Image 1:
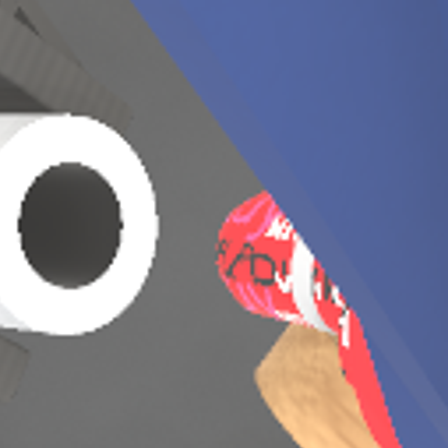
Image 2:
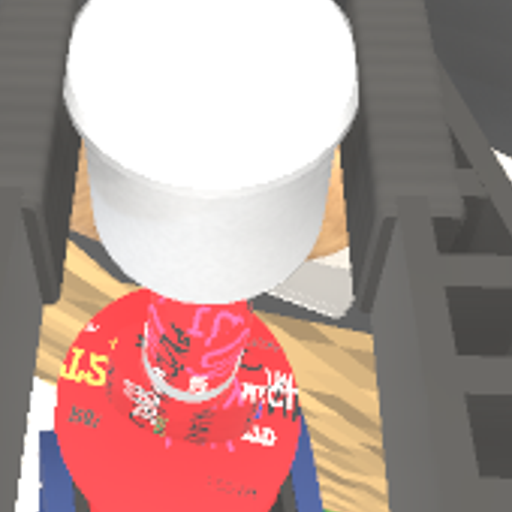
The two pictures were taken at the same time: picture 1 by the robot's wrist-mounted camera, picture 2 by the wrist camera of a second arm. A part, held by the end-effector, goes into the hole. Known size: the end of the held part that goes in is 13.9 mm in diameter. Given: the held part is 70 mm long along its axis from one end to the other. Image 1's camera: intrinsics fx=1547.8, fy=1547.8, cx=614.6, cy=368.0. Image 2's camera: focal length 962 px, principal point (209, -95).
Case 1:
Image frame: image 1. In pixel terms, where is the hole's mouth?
(72, 225)

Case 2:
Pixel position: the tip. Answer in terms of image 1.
(255, 248)

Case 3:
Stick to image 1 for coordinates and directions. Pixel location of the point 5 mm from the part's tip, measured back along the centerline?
(287, 255)

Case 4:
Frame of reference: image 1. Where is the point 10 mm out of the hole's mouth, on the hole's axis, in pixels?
(130, 230)

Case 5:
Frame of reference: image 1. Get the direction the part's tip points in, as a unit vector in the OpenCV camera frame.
[-0.81, -0.19, 0.55]

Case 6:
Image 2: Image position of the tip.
(204, 296)

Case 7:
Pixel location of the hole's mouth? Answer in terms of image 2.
(208, 192)

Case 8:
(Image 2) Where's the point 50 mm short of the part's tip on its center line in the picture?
(168, 443)

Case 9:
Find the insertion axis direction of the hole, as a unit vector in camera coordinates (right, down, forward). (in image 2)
[0.02, -0.75, -0.66]

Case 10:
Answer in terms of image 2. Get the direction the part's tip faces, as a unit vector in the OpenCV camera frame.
[0.12, -0.75, -0.65]

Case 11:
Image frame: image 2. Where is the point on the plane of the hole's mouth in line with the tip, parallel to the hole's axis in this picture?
(207, 175)

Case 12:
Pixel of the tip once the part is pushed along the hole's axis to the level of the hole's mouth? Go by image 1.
(84, 235)

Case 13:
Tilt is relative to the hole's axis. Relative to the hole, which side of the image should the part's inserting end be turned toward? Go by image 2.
Left

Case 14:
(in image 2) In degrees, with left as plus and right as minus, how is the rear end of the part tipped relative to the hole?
+6°

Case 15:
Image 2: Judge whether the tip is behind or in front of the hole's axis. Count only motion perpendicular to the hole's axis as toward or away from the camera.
Behind

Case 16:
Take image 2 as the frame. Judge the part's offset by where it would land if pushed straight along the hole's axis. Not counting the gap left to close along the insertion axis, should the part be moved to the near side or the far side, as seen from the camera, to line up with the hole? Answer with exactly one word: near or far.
near

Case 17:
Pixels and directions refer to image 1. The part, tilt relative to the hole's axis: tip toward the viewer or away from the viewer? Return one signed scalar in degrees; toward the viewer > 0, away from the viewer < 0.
-3
